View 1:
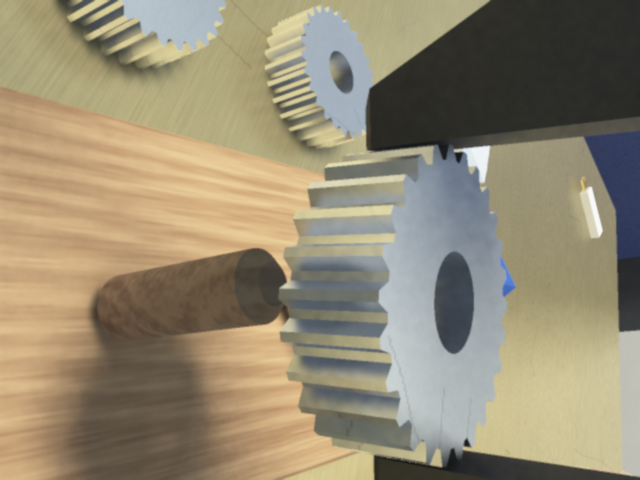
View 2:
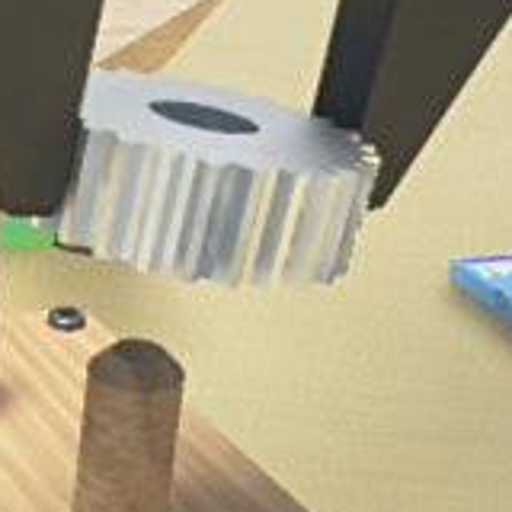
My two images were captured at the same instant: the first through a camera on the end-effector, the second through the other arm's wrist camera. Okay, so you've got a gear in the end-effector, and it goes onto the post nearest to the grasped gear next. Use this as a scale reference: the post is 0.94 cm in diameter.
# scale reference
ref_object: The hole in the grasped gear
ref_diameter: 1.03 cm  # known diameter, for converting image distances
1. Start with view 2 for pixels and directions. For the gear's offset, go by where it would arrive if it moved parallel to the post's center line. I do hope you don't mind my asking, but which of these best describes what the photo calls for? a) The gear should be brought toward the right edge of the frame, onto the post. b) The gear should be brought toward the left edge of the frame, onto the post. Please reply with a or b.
b
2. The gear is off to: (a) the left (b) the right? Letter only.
b
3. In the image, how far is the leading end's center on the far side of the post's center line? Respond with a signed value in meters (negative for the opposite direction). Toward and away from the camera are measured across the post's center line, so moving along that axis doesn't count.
0.0024
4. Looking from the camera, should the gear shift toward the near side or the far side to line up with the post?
Near side
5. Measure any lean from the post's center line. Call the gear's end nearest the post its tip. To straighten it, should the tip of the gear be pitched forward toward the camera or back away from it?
The tip should be pitched back away from the camera.
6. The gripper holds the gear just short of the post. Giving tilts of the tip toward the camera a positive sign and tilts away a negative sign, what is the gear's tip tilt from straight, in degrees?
+5°
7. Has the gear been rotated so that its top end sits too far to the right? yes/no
yes
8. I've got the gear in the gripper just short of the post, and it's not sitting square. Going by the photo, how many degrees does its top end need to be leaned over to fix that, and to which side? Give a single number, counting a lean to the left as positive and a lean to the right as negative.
6°
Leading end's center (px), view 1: (367, 299)
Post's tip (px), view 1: (273, 283)
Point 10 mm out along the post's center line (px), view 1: (343, 272)
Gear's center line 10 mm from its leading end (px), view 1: (452, 302)
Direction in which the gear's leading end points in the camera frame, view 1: [-0.83, 0.02, 0.56]
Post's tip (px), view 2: (138, 350)
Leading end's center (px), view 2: (178, 224)
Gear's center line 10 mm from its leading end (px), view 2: (203, 119)
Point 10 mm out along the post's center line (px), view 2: (149, 254)
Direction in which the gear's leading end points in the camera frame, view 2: [-0.18, 0.91, 0.38]
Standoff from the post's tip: 0.0123 m
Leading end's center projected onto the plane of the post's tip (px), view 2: (163, 342)
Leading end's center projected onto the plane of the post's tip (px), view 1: (280, 311)
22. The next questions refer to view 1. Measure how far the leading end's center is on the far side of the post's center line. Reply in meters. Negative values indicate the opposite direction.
0.0005
